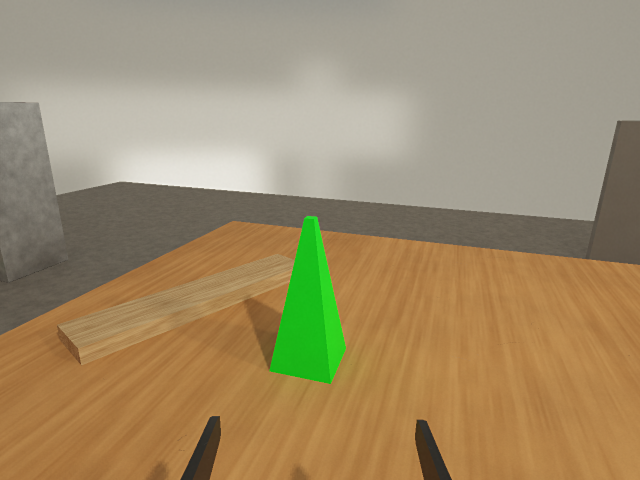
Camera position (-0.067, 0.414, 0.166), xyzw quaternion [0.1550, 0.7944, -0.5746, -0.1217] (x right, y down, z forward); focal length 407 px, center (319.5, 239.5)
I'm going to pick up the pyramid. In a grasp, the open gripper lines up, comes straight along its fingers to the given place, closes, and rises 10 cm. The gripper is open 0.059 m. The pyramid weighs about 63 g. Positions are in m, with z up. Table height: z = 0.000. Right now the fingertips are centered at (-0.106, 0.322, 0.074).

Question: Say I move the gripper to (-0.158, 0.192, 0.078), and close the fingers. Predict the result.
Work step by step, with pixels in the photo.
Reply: Open fingertips: (267, 254) and (361, 256)
Their height above the table: 0.078 m
Way in: clear.
The fingers overlap it by 0.008 m from their tips.
Width at the pads: 0.017 m
Once gripped, the pads press on it about 15° from head-on.
Weight: about 63 g
Center of mass: (309, 321)
The pads can hold that.
Answer: It's held firmly, and lifts cleanly.

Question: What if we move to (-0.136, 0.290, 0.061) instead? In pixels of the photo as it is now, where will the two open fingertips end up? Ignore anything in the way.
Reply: (282, 376) and (426, 378)

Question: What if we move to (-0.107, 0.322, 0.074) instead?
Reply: (224, 423) and (418, 427)

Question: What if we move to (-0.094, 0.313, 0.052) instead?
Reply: (182, 469) and (361, 472)

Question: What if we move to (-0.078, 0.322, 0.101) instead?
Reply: (101, 369) and (331, 373)

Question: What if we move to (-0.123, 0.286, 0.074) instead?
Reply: (248, 348) and (396, 351)

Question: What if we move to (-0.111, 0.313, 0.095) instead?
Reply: (228, 345) and (418, 348)

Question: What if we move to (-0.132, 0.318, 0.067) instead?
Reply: (297, 411) and (469, 414)

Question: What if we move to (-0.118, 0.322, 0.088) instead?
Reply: (257, 375) and (452, 378)
